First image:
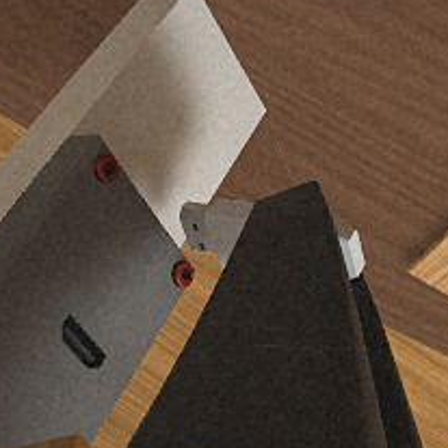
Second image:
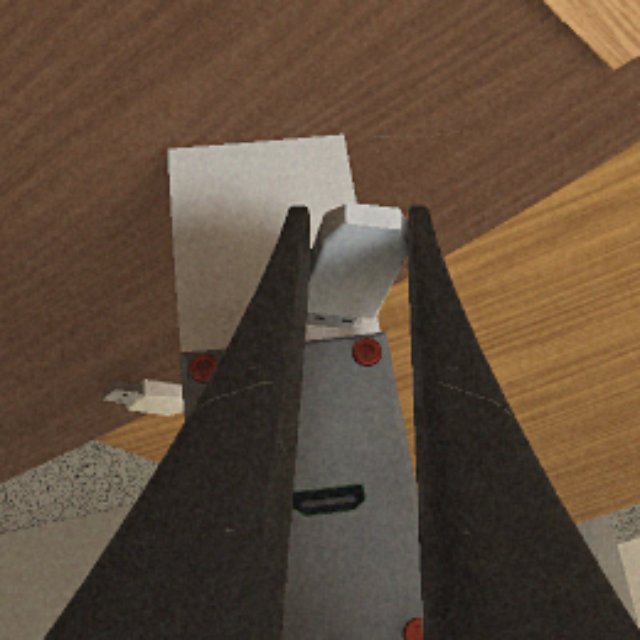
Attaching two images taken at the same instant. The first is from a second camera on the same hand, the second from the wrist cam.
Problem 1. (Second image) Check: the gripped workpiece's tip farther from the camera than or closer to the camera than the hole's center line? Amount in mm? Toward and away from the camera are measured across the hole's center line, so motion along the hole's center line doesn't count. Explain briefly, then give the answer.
The second image: tip at [329, 318], hole at [328, 500]
The first image: tip at [189, 229], hole at [82, 345]
Let g be the gap along the axis, d the offset away from the second image's camera, and s the offset to the right in the second image
s ≈ -3.2 mm
In the second image it looks 41.0 mm out along the axis: 0.26 g + 0.96 d + 0.03 s = 41.0
In the first image it looks 21.0 mm out along the axis: 0.68 g + 0.51 d + 0.53 s = 21.0
Solving: g = 1.6 mm, d = 42.4 mm
So: farther, 42.4 mm
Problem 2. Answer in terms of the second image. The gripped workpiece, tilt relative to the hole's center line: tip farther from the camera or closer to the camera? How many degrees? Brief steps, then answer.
Tip at [329, 318]
30 mm back along its center line: [357, 254]
If it were straight, that would be at [334, 254]
The difference has a component of 3.4 px farther from the camera
At about 4.33 px/mm, that's 3.4 / 4.33 = 0.8 mm
Its rear end leans asin(0.8 / 30) = 2° that way, so its tip points closer to the camera
So: closer, 2°
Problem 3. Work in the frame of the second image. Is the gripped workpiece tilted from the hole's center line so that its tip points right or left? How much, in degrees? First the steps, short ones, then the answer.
Tip at [329, 318]
30 mm back along its center line: [357, 254]
If it were straight, that would be at [334, 254]
The difference has a component of 22.5 px right
At about 5.01 px/mm, that's 22.5 / 5.01 = 4.5 mm
Its rear end leans asin(4.5 / 30) = 9° that way, so its tip points left
So: left, 9°
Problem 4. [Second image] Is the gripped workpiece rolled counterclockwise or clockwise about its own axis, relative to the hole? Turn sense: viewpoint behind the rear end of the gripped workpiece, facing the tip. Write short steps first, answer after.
Across its tip, its midline runs from [299, 315] to [360, 321]
Matched to the hole, that would run from [299, 320] to [360, 317]
So it's rolled about 9° clockwise
So: clockwise
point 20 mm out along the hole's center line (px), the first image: [148, 356]
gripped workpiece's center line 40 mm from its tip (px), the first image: [336, 250]
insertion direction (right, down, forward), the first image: [-0.84, 0.12, 0.53]
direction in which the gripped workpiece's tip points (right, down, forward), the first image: [-0.89, -0.01, 0.46]
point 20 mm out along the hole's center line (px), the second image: [331, 474]
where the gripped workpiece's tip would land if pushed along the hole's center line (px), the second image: [329, 322]
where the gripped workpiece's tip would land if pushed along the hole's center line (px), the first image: [182, 228]
